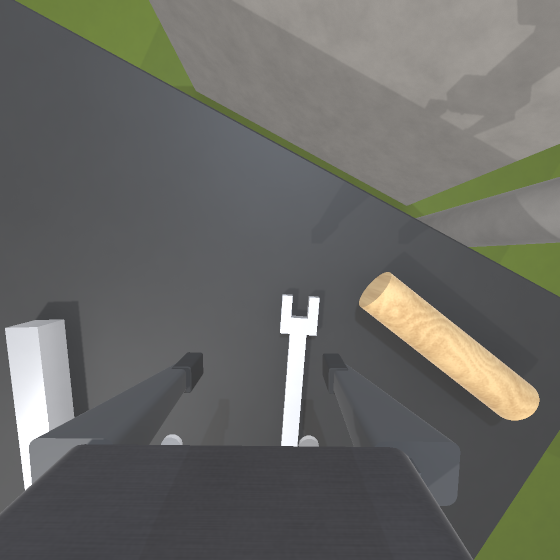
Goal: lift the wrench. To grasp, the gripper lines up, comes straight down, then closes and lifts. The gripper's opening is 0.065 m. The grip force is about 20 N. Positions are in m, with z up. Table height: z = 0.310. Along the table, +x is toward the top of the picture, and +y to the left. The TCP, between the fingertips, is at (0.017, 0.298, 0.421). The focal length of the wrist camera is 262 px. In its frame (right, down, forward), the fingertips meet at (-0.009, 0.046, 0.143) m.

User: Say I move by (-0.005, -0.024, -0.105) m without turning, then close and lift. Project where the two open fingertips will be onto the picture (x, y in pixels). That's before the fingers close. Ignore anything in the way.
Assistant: (262, 323) and (330, 324)

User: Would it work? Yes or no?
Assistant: Yes

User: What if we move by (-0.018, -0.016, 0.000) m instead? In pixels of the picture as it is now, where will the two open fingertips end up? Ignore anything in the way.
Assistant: (232, 394) and (350, 395)

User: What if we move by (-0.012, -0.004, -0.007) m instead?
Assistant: (214, 378) and (327, 379)

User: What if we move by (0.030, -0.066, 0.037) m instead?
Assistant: (339, 328) and (505, 329)

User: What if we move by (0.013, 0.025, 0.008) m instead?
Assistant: (149, 346) and (276, 347)
